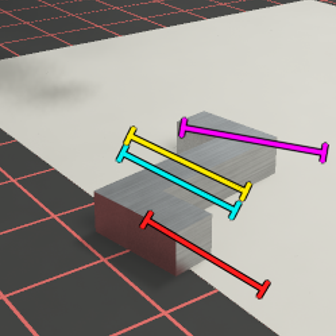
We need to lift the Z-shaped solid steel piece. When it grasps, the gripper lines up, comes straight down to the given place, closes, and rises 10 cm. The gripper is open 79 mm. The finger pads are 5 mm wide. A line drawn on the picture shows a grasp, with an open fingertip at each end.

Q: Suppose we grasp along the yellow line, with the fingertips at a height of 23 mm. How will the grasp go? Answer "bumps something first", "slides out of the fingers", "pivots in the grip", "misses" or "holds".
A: misses
